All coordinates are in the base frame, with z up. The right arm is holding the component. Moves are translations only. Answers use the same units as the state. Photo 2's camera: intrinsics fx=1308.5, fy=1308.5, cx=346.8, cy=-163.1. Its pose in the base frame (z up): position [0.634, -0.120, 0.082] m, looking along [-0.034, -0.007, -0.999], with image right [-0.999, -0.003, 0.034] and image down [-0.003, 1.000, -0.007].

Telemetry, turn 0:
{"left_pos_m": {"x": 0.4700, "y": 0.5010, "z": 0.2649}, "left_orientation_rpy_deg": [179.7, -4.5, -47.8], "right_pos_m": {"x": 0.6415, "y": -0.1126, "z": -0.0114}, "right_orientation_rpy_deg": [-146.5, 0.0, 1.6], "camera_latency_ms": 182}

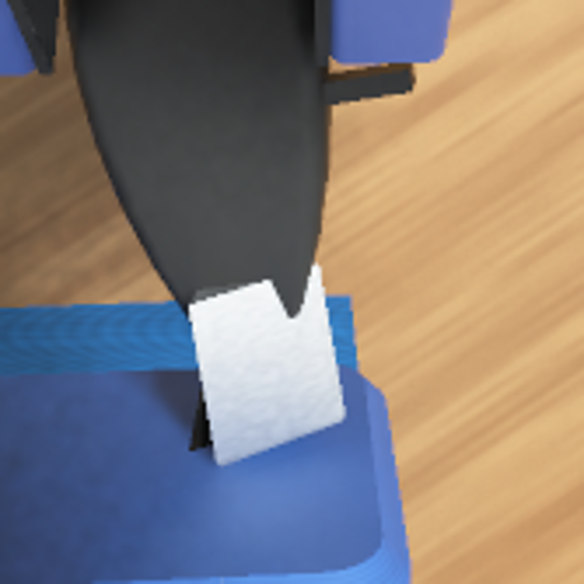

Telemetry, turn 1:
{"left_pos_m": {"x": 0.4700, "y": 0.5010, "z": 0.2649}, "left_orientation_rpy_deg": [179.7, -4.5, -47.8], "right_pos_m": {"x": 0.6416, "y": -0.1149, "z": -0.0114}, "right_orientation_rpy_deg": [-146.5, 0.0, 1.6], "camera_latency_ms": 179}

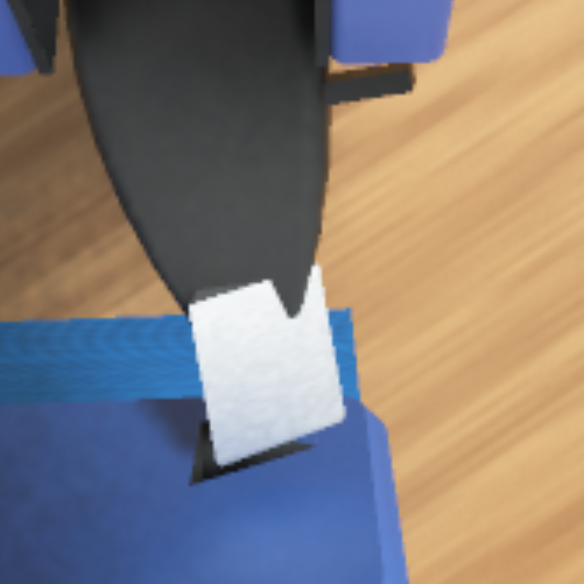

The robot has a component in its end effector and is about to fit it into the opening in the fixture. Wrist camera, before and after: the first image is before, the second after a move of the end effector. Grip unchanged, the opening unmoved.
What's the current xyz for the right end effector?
{"x": 0.6416, "y": -0.1149, "z": -0.0114}
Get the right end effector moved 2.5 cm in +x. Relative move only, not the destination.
{"x": 0.0250, "y": 0.0000, "z": 0.0000}
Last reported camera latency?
179 ms
